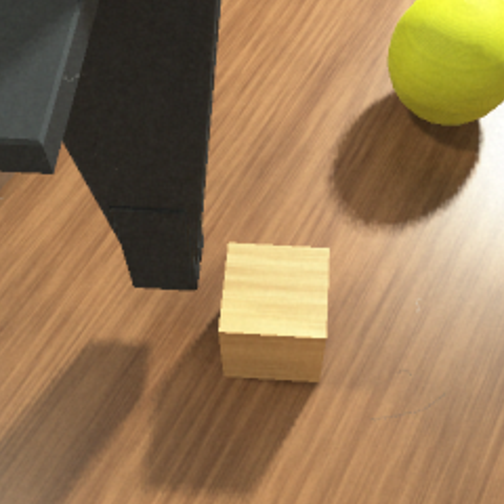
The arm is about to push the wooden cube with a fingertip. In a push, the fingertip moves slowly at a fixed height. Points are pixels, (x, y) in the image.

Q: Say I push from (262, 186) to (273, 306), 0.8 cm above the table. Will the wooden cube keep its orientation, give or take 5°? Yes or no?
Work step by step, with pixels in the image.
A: In the image, it goes mostly down.
The center of mass is at (275, 314). Projected to the push's height, it's at (274, 325).
The push's line passes through the center of mass.
Pushing down, through the center of mass, slides it with almost no turn.
Answer: Yes
